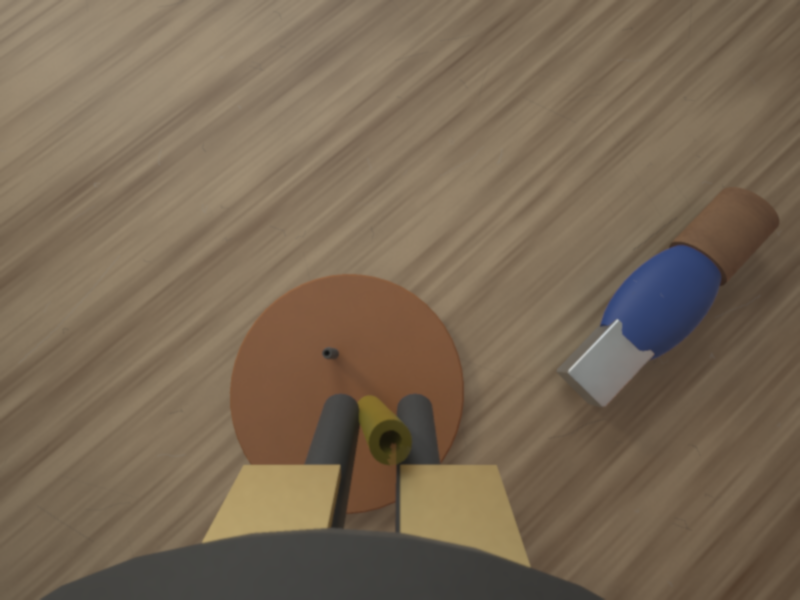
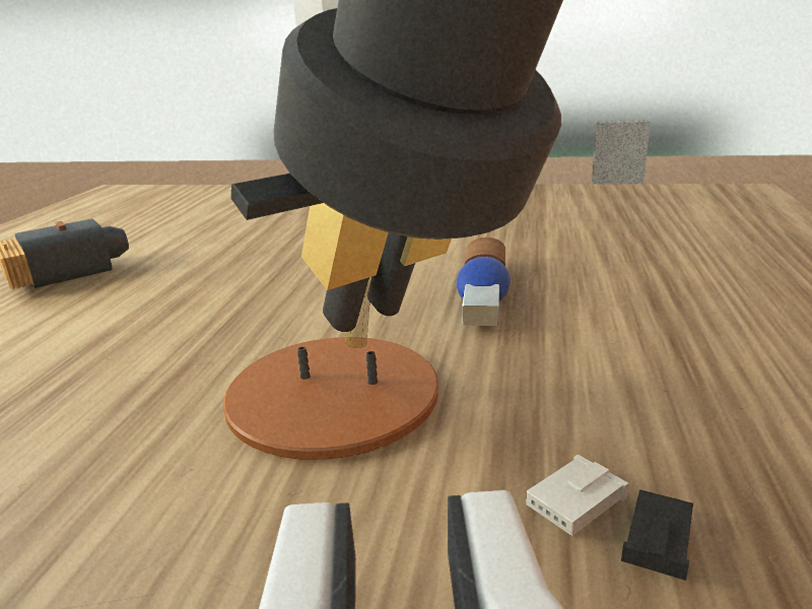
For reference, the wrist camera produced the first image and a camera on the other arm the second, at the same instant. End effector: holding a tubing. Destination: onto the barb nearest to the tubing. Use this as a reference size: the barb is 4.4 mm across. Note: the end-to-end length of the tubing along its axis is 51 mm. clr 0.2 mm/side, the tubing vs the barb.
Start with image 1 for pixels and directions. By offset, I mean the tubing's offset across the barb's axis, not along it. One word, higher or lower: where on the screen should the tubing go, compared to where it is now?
lower
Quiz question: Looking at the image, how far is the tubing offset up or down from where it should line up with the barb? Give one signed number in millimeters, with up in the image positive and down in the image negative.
+4.7 mm
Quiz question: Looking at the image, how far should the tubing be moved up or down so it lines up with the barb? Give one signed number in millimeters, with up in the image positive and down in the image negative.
-4.7 mm
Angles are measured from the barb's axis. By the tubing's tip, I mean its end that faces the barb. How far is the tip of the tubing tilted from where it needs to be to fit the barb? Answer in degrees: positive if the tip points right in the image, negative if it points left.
-9°
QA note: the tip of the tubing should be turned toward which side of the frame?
Right
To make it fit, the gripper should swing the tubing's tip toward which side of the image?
Right
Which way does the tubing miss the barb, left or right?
left
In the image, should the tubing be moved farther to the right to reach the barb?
Yes
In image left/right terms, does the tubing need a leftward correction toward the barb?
No
